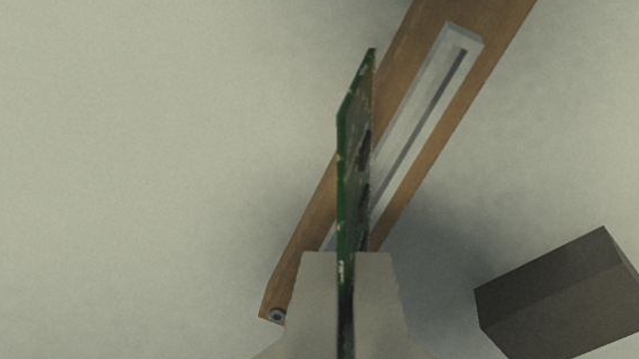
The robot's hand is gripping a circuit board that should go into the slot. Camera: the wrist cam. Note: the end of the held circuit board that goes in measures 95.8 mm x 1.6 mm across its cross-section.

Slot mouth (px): (368, 205)
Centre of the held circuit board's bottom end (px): (367, 221)
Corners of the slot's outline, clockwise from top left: (452, 46), (467, 52), (307, 320), (296, 316)
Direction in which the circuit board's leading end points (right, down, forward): [0.20, -0.49, 0.85]
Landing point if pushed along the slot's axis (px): (367, 212)
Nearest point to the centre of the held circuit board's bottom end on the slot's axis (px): (367, 213)
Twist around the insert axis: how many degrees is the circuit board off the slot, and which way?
24°, counterclockwise
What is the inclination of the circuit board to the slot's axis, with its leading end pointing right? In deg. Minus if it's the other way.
6
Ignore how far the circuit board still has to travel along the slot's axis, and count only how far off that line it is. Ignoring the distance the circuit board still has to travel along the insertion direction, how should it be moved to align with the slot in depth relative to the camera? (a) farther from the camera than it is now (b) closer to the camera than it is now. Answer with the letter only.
b
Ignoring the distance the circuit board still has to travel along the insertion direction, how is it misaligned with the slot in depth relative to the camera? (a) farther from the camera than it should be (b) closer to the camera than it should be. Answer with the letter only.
a
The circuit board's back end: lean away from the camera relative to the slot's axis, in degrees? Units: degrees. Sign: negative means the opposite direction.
1
